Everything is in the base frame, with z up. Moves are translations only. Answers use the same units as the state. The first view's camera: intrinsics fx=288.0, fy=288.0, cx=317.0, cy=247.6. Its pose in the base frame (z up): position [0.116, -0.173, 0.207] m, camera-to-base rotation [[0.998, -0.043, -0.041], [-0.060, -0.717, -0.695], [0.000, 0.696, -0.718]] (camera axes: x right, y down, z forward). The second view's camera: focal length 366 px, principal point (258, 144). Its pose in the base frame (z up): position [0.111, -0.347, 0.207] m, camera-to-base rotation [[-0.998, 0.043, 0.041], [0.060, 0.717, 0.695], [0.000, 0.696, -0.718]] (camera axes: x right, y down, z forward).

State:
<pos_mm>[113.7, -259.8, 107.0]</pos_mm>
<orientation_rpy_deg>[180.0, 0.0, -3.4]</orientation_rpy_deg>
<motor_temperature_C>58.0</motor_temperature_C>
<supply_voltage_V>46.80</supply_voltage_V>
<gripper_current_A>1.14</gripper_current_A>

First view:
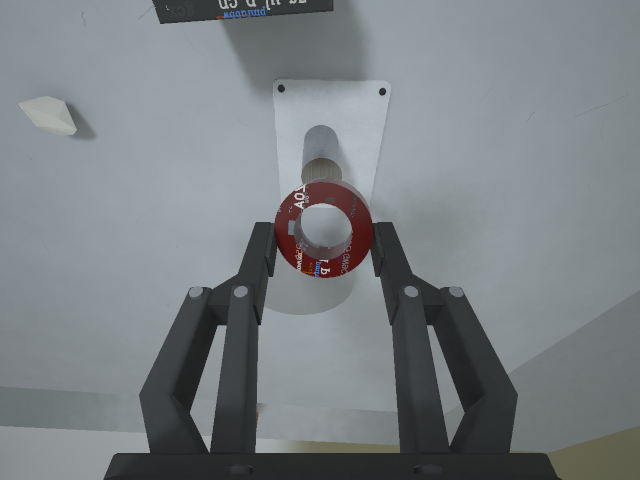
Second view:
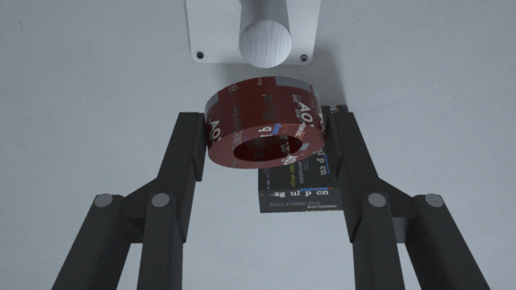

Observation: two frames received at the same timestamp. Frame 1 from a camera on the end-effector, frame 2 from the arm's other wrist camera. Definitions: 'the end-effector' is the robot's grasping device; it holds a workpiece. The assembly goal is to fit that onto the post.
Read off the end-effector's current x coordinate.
113.7 mm
